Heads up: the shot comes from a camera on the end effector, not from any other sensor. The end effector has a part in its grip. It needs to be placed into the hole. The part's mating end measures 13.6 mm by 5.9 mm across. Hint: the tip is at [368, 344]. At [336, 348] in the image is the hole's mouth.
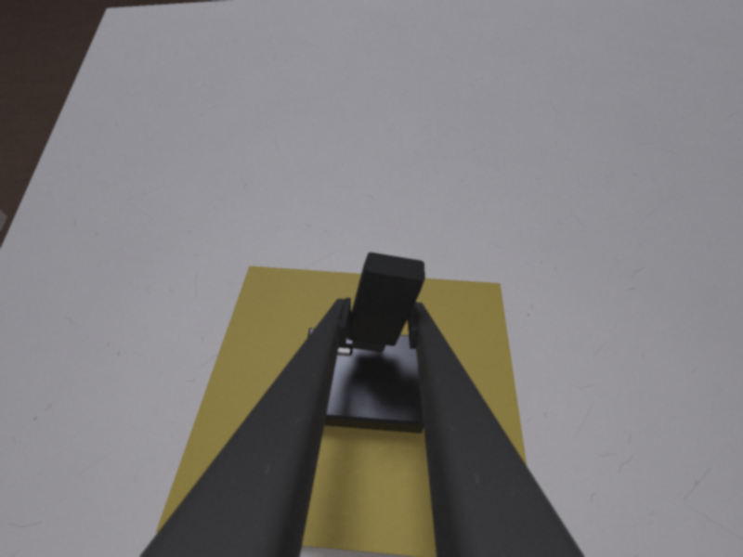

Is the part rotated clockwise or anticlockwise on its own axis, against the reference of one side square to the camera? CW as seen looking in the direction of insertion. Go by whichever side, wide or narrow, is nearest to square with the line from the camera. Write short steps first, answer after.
Across its tip, its midline runs from [351, 342] to [384, 346]
Square to the camera, that would run from [352, 339] to [383, 350]
So it's rolled about 14° anticlockwise
=> Anticlockwise
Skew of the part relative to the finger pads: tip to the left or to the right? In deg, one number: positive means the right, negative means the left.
-10
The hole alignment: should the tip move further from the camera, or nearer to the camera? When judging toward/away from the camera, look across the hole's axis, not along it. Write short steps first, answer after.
Tip at [368, 344], hole at [336, 348]
Gap along the axis ≈ 6.4 mm
Pushed straight in, it lands at [368, 351]
Its miss has a component of 5.4 px nearer to the camera
Scale that way ≈ 2.12 px/mm
Offset = 5.4 / 2.12 = 2.5 mm
=> Further
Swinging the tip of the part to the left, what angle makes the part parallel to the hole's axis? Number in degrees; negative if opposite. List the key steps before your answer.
Tip at [368, 344]
30 mm back along its center line: [383, 302]
If it were straight, that would be at [368, 303]
The difference has a component of 15.3 px to the right
At about 2.83 px/mm, that's 15.3 / 2.83 = 5.4 mm
Its rear end leans asin(5.4 / 30) = 10° that way, so its tip points to the left
=> -10
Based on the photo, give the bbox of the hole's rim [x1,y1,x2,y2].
[319, 341, 353, 356]
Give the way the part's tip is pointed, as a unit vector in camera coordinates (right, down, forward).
[-0.19, 0.62, 0.76]
